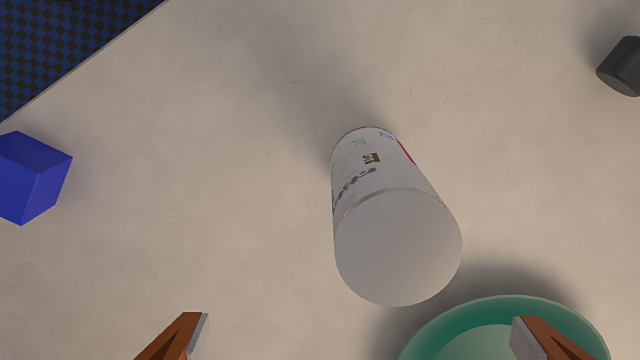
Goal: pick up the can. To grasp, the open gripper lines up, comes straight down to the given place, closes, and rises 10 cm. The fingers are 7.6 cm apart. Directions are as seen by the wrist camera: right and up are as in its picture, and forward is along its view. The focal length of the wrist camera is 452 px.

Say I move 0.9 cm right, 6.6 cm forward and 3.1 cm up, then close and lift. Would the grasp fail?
Yes

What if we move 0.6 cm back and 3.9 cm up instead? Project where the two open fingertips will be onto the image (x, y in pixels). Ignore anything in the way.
(204, 173) and (520, 176)

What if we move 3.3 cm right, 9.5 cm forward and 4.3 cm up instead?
(331, 168) and (495, 169)
